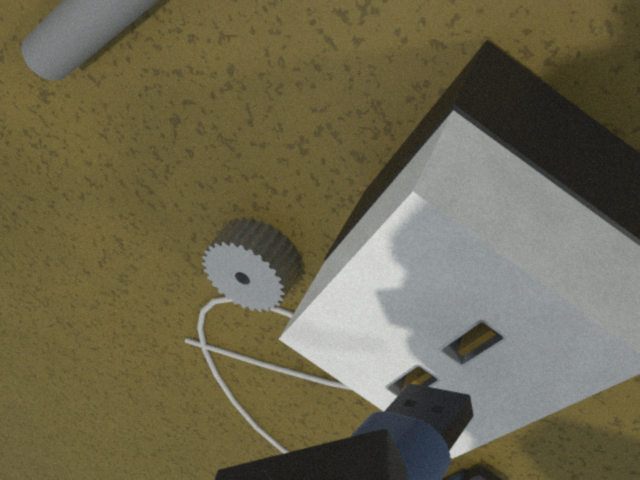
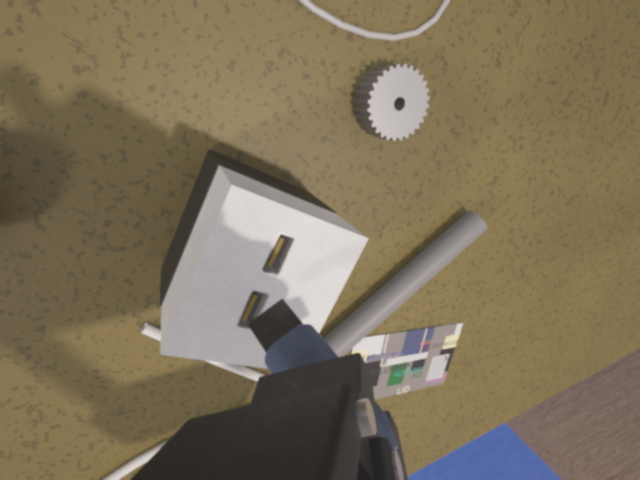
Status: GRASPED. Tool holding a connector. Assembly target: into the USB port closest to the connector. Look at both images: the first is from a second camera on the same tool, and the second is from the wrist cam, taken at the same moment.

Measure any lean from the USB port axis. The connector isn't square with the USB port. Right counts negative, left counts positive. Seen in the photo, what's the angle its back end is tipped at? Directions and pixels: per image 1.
14.0°
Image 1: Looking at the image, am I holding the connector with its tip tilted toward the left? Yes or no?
No
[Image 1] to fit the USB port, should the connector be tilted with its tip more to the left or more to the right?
left
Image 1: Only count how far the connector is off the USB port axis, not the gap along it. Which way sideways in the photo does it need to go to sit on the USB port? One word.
right
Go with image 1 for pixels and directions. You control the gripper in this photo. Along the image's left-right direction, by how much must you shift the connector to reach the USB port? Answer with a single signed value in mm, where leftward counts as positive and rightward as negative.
-2.4 mm
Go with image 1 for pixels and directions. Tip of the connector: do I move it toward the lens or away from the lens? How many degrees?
Toward the lens, 12.3°
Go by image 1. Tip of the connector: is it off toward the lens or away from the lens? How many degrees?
Away from the lens, 12.3°
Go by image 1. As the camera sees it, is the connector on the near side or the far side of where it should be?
the far side
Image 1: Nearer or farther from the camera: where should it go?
nearer
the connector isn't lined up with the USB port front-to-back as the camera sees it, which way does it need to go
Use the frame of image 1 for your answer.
forward, toward the camera
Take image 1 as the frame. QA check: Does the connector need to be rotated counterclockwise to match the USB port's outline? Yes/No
Yes
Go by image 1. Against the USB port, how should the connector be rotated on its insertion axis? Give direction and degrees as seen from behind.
Anticlockwise 39.0°
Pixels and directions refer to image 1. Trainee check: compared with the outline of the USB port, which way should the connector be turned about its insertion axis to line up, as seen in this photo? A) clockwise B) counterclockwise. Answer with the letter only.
B
